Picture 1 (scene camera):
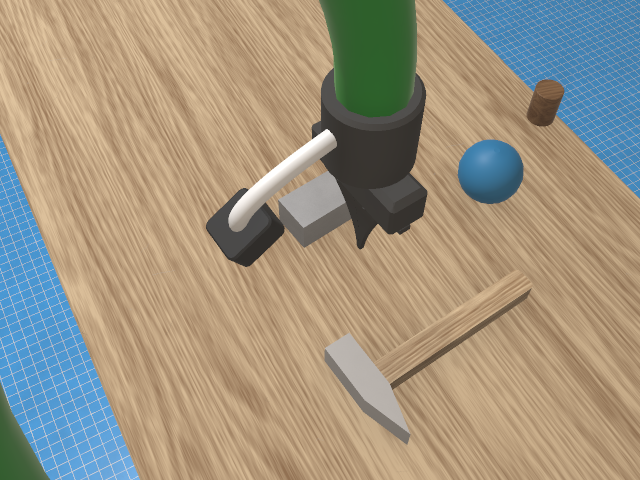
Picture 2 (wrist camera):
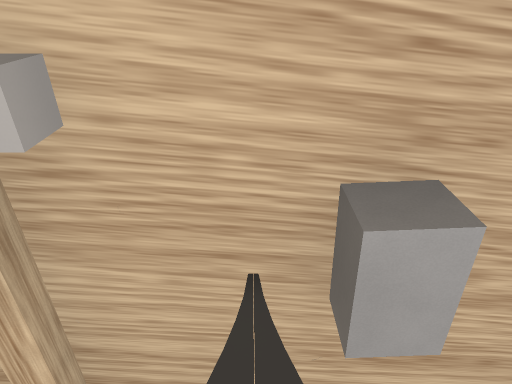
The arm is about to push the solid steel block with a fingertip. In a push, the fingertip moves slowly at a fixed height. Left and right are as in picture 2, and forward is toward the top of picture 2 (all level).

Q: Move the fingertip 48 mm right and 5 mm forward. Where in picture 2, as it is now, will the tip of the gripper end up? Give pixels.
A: (371, 265)

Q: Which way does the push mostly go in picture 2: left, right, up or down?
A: right

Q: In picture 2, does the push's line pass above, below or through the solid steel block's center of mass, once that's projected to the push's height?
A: Through it

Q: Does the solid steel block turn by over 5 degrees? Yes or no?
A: No

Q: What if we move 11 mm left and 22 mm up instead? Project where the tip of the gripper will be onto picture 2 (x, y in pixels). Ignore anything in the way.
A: (223, 321)

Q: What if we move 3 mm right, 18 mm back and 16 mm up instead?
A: (261, 339)
